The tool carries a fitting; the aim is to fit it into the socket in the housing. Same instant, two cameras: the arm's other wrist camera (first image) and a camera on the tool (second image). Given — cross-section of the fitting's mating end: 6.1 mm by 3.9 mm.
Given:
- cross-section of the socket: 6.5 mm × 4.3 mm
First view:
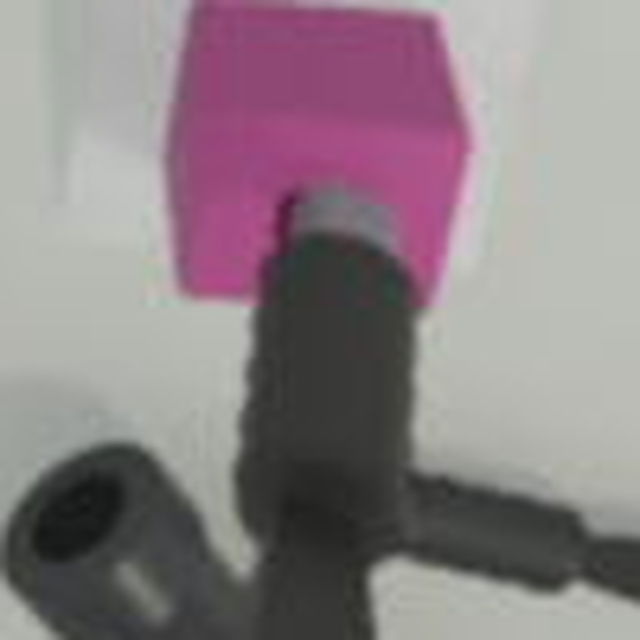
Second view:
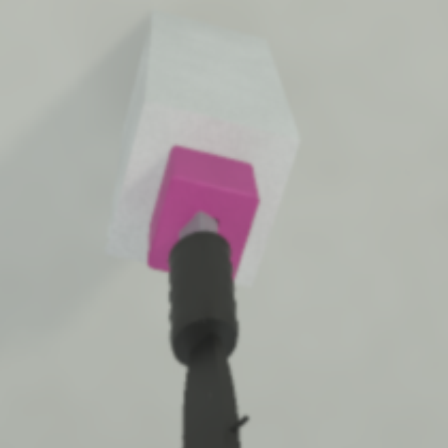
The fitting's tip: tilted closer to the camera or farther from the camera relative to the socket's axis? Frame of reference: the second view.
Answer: Closer
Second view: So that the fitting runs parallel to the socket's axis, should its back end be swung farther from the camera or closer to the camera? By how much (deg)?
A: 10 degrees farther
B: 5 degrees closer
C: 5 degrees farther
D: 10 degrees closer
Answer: D
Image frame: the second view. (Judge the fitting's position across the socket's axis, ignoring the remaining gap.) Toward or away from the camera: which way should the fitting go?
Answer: Away from the camera
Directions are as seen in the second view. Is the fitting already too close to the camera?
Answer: Yes
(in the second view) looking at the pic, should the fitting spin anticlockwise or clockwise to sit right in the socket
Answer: anticlockwise
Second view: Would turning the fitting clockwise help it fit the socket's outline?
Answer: No.
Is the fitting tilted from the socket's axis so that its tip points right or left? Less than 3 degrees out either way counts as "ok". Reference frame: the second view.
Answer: ok
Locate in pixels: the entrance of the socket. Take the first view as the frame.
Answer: [323, 220]
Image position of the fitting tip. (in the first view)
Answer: [346, 213]
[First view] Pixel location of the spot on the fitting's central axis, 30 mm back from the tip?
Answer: [316, 544]
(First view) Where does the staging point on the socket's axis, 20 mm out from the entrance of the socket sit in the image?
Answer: [362, 422]
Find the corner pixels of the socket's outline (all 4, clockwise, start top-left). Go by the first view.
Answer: [279, 190], [378, 198], [366, 250], [268, 242]
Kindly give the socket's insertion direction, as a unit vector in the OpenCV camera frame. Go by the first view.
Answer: [0.00, -0.54, 0.84]
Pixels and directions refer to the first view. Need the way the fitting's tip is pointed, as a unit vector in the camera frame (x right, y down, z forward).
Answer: [0.17, -0.56, 0.81]
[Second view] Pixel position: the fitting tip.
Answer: [197, 227]
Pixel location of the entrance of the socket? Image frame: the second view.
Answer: [202, 233]
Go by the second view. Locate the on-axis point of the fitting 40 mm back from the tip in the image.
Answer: [208, 408]
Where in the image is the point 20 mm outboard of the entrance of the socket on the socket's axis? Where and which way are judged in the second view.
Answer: [206, 293]
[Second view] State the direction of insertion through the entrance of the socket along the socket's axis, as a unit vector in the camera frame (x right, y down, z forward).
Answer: [-0.04, -0.40, 0.92]
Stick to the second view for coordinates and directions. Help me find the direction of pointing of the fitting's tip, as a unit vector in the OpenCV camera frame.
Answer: [-0.06, -0.55, 0.83]
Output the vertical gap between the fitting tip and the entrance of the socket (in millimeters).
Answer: 0.7 mm
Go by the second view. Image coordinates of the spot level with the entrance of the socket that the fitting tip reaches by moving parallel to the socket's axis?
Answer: [197, 225]
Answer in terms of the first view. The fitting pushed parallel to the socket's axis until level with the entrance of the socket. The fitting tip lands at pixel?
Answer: [344, 207]
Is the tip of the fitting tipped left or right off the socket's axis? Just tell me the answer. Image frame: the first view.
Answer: Right
